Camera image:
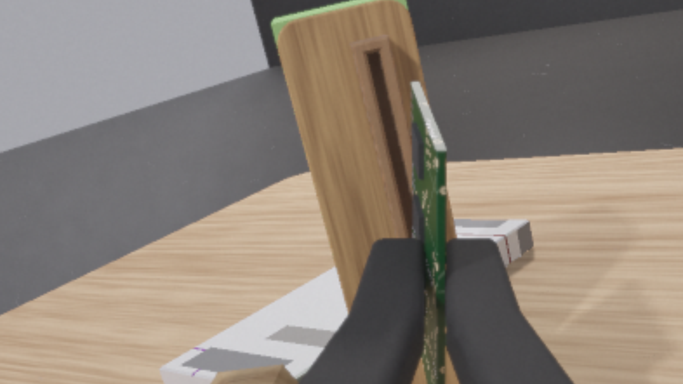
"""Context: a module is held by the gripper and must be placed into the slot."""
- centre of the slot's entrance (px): x=403, y=185
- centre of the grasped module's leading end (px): x=416, y=211
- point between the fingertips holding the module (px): x=434, y=261
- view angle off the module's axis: 25°
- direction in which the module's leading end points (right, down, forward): [-0.12, -0.48, 0.87]
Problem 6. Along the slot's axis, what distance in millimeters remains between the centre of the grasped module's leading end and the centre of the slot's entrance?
Hard to tell when looking along the axis: about 3 to 22 mm. A side view would settle it.
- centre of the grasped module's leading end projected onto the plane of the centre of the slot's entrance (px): x=413, y=205
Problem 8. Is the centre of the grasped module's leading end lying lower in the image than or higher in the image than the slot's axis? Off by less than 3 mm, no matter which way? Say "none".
lower
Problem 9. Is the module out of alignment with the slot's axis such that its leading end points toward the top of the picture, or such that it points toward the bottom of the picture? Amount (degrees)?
10° up
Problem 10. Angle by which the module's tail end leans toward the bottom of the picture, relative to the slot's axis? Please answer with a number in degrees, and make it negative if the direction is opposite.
10
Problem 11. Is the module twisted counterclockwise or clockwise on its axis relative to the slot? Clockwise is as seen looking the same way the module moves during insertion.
clockwise
